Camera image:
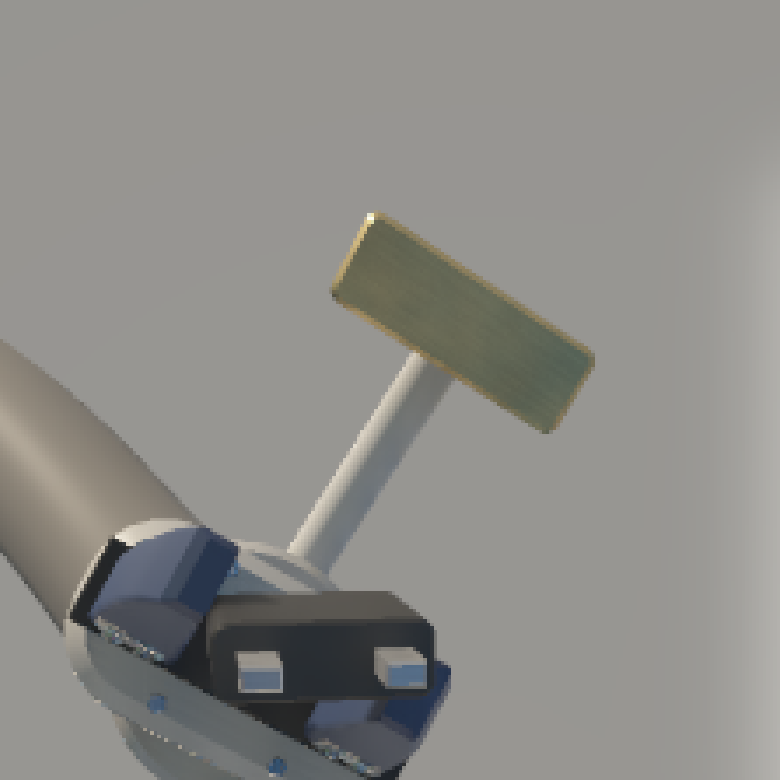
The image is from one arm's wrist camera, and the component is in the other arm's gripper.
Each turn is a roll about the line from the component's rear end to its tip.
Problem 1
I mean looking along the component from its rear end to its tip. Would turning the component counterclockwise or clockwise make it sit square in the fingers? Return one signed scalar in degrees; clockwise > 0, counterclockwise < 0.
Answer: -31
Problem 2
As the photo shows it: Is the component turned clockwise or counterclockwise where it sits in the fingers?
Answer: Counterclockwise
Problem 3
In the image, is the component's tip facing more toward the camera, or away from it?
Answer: Toward
